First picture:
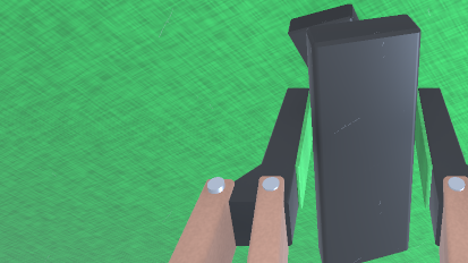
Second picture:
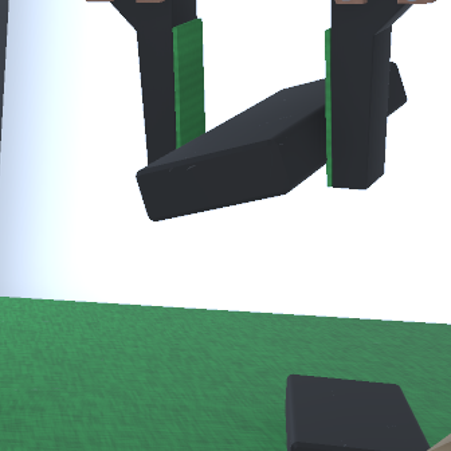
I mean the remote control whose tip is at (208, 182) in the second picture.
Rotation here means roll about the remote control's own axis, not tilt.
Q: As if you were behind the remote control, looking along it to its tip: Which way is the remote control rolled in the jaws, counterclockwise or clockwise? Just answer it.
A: Clockwise

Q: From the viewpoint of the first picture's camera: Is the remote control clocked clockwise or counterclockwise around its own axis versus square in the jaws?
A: Counterclockwise

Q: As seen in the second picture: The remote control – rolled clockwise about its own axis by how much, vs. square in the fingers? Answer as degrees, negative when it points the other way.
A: -16

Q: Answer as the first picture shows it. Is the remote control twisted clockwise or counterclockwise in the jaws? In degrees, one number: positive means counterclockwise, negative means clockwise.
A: +16

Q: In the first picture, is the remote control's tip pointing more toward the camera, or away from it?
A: Toward
